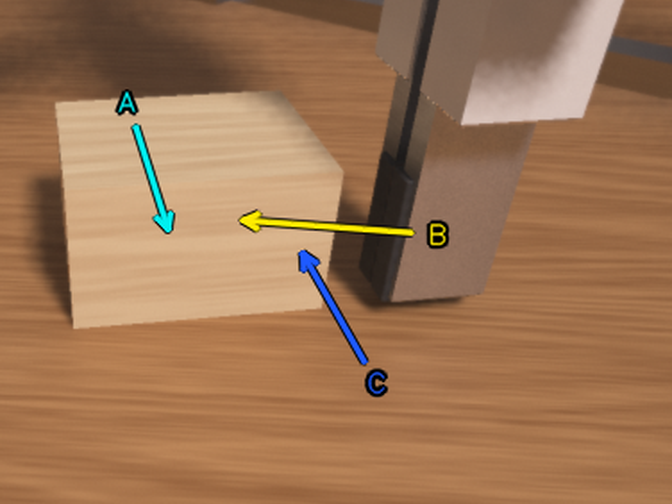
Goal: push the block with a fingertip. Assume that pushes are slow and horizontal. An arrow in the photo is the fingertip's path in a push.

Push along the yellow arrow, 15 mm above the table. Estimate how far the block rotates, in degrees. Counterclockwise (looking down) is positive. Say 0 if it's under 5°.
0
